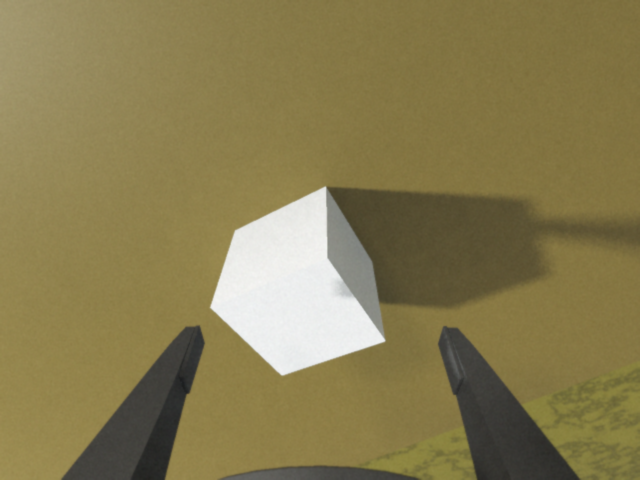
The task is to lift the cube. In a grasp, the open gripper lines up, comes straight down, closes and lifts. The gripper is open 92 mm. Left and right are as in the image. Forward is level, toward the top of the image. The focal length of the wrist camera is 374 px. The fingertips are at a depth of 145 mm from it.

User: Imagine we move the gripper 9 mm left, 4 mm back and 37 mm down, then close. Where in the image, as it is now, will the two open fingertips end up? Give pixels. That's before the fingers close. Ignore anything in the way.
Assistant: [205, 277] and [398, 277]

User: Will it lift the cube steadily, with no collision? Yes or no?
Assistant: No

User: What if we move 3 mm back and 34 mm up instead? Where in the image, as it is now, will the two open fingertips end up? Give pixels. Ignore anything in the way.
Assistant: [177, 425] and [464, 427]

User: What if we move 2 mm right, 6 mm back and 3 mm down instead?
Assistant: [211, 336] and [439, 337]

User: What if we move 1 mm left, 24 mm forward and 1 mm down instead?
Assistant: [188, 286] and [450, 287]

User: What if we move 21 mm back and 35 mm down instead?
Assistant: [228, 304] and [414, 304]

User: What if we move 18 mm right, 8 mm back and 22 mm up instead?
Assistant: [242, 400] and [503, 401]

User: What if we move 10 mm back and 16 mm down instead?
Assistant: [216, 319] and [426, 319]

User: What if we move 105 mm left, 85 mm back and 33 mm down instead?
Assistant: [67, 382] and [222, 383]
